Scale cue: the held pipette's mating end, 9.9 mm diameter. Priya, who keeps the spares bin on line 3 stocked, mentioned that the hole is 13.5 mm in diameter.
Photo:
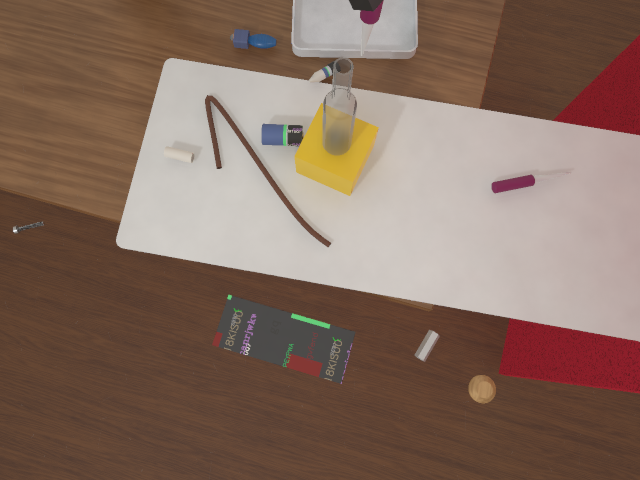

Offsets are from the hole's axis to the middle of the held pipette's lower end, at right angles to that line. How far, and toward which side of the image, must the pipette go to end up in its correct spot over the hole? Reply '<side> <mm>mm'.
left 13.8mm
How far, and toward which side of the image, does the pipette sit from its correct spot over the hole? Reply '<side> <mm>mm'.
right 13.8mm
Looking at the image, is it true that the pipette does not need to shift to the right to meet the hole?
Yes
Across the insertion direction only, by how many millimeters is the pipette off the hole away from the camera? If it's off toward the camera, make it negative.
-1.9 mm
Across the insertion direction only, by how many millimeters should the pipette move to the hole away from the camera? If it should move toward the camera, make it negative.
+1.9 mm
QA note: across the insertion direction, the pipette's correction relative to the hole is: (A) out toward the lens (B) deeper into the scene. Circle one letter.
B
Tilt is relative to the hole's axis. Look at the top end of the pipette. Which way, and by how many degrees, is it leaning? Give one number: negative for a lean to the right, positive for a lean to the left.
-2°
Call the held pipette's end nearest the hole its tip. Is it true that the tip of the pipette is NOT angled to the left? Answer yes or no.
no
